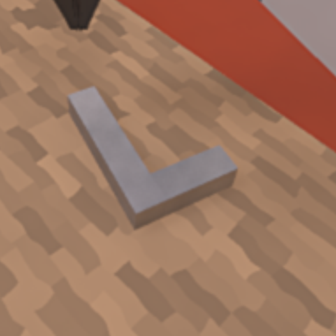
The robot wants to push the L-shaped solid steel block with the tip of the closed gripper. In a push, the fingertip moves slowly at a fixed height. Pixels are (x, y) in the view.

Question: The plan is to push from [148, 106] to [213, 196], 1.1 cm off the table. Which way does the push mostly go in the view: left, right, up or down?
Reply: down

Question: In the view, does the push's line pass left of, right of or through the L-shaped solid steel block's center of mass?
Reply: Right of it

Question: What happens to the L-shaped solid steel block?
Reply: It slides, and turns clockwise by about 30° (seen from above).
